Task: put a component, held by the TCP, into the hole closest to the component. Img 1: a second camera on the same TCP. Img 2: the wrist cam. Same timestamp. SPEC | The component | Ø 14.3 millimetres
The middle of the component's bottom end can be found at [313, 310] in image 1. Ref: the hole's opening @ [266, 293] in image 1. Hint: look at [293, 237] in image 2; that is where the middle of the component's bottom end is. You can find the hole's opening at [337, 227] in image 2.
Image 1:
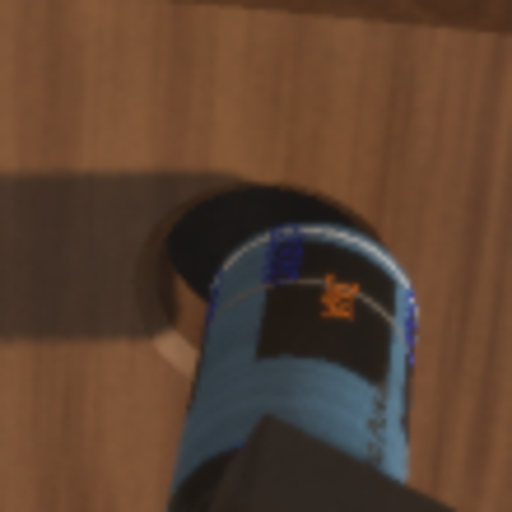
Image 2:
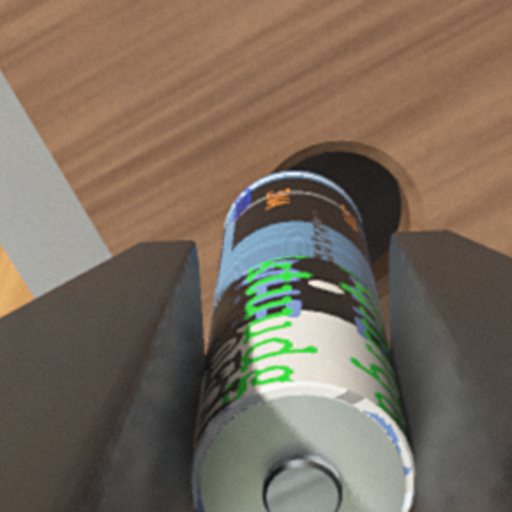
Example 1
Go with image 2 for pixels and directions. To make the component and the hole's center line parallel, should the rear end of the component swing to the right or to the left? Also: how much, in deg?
Right, 4°

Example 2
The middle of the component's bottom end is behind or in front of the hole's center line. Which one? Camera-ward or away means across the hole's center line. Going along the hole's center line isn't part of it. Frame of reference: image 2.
In front

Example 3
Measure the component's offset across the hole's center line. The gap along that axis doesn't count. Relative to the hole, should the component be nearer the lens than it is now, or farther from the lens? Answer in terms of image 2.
Farther

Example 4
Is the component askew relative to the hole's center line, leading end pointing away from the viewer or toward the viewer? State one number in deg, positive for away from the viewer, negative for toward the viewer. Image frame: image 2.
-1
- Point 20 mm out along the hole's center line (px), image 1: [242, 470]
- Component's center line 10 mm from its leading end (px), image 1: [302, 390]
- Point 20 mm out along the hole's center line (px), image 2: [360, 284]
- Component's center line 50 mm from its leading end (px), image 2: [302, 487]
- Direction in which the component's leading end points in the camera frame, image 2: [0.04, -0.38, 0.93]
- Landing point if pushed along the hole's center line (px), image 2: [288, 218]
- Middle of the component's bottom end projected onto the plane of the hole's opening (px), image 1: [319, 248]

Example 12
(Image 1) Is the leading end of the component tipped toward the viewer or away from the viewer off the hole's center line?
Away

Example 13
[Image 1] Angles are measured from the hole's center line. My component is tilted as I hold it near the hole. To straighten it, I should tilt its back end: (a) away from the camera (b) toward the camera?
a
